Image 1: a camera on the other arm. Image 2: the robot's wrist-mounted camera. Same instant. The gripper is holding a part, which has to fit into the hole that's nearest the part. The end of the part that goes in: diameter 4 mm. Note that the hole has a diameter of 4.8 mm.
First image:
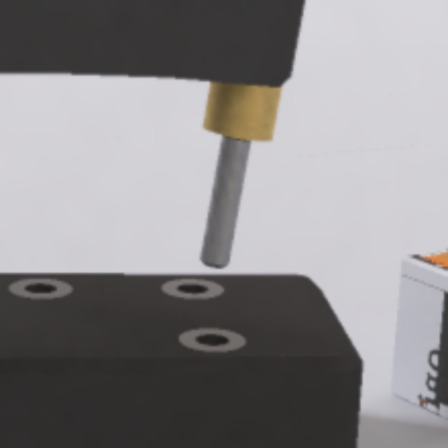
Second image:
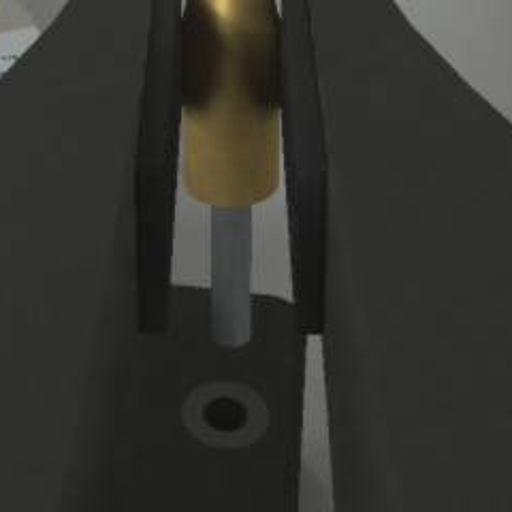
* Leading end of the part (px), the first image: [213, 265]
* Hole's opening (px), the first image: [212, 340]
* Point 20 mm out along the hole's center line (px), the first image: [218, 198]
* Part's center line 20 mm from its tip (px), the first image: [240, 118]
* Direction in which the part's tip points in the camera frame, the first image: [-0.18, 0.94, 0.28]
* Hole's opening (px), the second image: [225, 414]
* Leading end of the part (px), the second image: [231, 339]
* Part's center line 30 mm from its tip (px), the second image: [230, 70]
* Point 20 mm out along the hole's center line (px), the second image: [238, 266]
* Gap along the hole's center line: 11 mm
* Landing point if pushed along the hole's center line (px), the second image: [224, 416]
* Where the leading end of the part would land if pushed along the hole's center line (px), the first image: [210, 340]
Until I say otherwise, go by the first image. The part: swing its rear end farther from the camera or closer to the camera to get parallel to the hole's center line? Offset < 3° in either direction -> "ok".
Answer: Closer
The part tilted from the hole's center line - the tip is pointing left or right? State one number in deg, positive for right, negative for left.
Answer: -8
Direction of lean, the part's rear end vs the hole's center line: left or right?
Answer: Right
